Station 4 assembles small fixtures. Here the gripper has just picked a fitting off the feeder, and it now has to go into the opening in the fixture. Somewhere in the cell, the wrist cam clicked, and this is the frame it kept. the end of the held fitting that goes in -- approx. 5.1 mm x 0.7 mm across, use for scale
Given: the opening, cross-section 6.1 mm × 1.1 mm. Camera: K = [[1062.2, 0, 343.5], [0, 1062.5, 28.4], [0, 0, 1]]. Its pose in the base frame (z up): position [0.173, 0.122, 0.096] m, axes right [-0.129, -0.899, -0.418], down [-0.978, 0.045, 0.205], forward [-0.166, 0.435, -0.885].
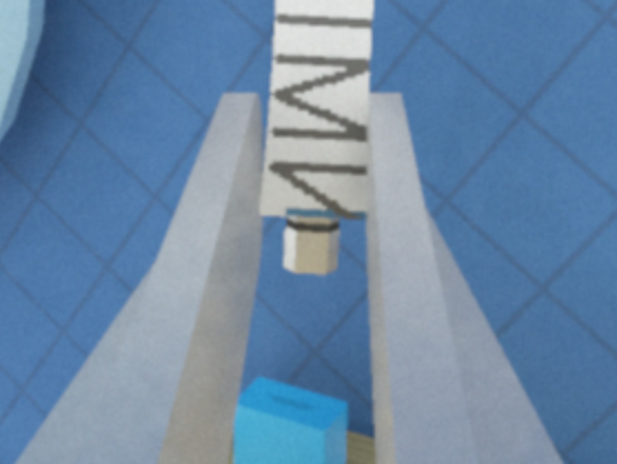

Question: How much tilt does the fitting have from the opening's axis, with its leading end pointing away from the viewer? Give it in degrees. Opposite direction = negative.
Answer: 8
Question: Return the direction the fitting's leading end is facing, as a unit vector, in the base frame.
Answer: [-0.96, 0.25, -0.12]
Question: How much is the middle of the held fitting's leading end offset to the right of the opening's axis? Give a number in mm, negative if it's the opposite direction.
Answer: 1.7
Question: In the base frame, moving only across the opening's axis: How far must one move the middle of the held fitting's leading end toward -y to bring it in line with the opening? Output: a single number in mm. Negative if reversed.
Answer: -2.1
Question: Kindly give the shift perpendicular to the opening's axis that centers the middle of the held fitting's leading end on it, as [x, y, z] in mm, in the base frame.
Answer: [0.4, 2.1, -0.6]
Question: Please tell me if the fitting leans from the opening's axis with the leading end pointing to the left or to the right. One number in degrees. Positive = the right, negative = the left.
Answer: -1
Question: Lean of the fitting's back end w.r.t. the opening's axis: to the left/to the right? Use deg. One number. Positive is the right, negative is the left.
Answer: 1
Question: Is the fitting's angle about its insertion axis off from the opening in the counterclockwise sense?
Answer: Yes.
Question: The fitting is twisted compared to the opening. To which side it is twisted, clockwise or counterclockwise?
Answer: Counterclockwise
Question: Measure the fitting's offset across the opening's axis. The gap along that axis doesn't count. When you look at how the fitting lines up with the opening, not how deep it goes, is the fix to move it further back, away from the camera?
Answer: Yes
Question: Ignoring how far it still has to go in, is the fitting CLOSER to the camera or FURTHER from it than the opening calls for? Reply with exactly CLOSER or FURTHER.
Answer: CLOSER
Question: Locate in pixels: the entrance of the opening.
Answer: (290, 402)
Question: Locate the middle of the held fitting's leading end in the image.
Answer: (310, 271)
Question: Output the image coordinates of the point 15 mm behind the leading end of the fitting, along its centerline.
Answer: (317, 131)
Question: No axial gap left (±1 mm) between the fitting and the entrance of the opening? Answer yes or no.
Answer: no
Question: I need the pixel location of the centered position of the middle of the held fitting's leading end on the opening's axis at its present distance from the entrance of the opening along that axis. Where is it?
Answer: (293, 263)
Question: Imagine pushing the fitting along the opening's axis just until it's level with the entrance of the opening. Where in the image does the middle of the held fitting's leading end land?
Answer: (307, 412)
